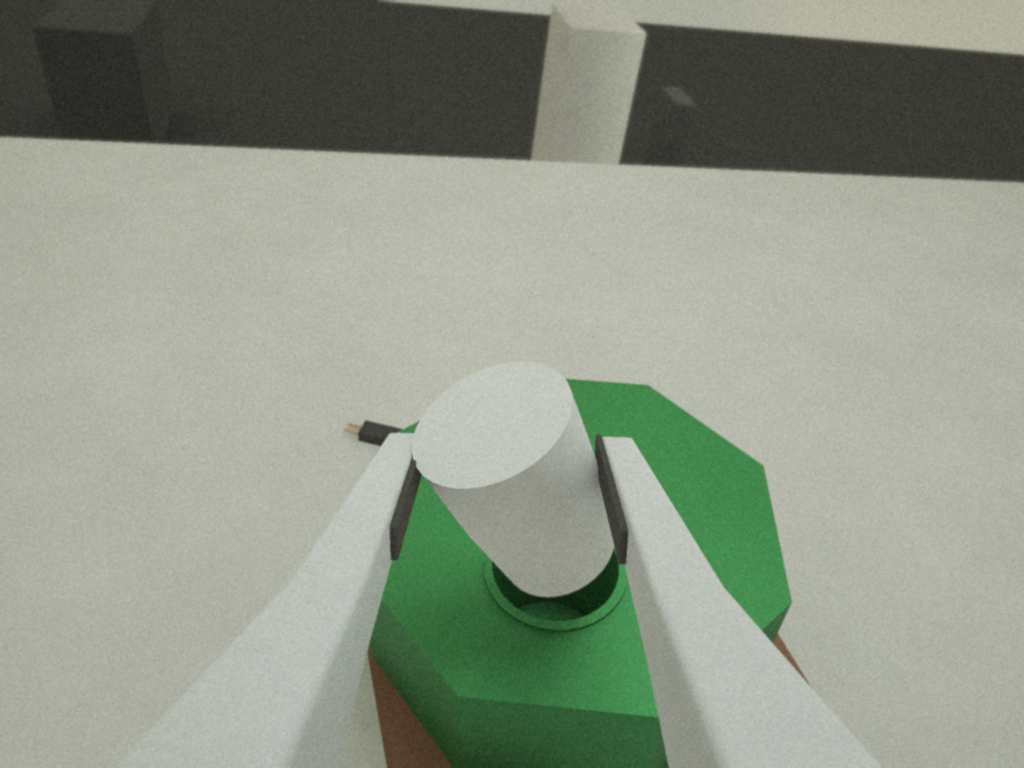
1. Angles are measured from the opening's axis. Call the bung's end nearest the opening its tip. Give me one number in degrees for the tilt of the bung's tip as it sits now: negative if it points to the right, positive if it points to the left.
-21.4°
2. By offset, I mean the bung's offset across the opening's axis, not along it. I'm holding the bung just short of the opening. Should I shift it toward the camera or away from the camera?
I should shift it away from the camera.
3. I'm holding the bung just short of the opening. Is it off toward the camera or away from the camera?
It's off toward the camera.
